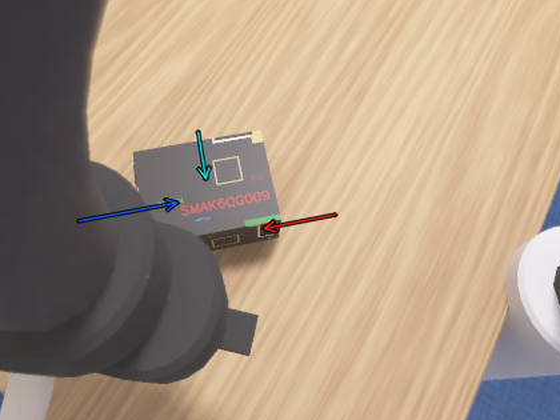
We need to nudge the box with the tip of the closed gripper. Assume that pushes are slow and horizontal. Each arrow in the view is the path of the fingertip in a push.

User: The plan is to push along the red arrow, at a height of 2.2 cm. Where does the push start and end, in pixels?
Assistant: From [335, 214] to [264, 228]

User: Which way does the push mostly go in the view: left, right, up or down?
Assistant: left

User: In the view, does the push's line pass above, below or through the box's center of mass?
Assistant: Below it

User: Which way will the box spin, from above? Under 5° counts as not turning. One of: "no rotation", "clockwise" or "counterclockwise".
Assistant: clockwise
